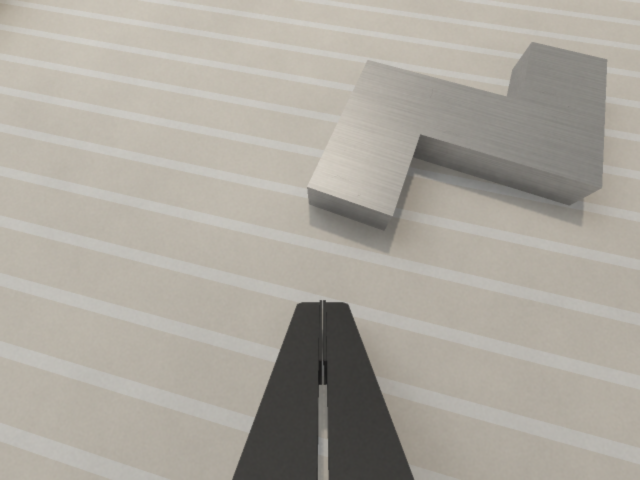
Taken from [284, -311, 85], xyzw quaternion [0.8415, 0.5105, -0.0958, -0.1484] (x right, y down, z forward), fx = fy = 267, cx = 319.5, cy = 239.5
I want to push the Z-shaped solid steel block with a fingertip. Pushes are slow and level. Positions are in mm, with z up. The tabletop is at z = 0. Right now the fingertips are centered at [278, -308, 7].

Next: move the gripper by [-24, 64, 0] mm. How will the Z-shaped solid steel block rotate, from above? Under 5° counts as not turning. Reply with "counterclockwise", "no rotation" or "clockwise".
no rotation
